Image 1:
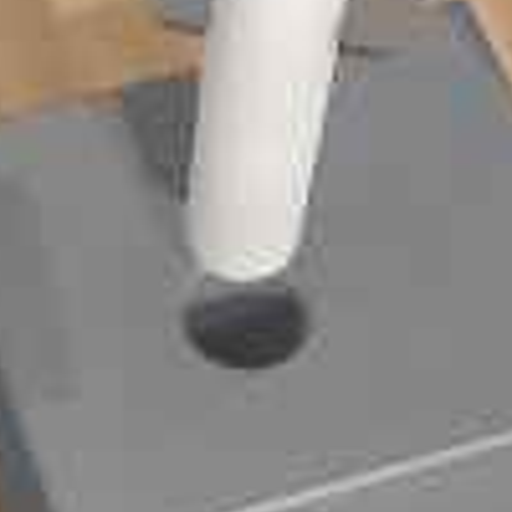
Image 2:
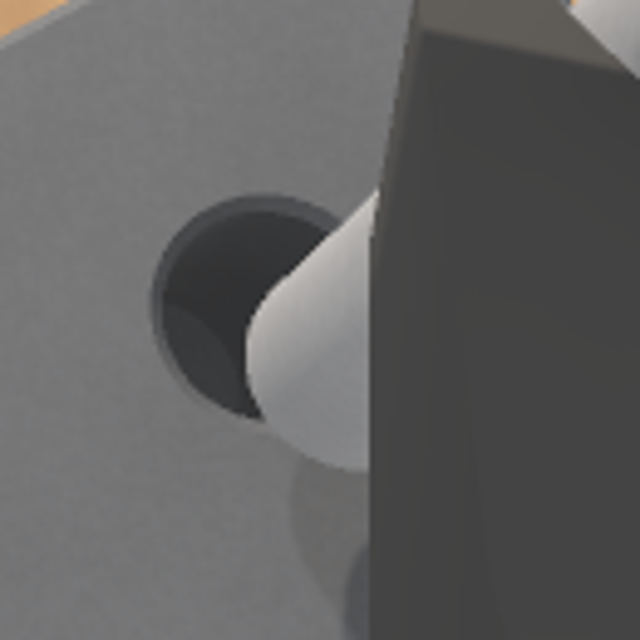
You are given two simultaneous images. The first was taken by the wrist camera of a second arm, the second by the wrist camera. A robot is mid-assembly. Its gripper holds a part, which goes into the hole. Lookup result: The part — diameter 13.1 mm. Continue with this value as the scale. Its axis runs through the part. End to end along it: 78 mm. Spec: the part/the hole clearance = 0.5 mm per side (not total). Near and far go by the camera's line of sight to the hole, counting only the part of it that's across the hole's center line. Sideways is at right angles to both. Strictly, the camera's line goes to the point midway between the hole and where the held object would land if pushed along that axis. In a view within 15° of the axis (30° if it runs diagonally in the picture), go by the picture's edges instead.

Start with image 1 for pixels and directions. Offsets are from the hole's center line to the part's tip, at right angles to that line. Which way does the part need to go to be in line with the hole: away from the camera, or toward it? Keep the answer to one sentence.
It needs to go toward the camera.

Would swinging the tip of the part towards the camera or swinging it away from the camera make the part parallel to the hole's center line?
Towards

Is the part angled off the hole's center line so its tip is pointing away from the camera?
Yes

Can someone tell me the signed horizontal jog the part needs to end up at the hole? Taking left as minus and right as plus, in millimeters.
+2.0 mm

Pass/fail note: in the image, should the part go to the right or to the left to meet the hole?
To the right

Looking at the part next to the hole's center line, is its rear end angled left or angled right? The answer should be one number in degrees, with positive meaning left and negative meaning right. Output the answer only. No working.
1

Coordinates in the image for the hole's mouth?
(244, 311)

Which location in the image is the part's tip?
(241, 235)

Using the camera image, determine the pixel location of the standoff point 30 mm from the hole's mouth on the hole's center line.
(271, 172)

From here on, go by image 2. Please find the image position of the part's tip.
(344, 371)

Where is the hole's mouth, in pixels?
(272, 313)

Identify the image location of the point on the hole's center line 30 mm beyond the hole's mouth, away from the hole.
(417, 223)

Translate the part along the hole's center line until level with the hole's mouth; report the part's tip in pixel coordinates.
(306, 389)

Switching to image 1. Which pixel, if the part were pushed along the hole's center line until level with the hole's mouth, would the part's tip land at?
(234, 272)
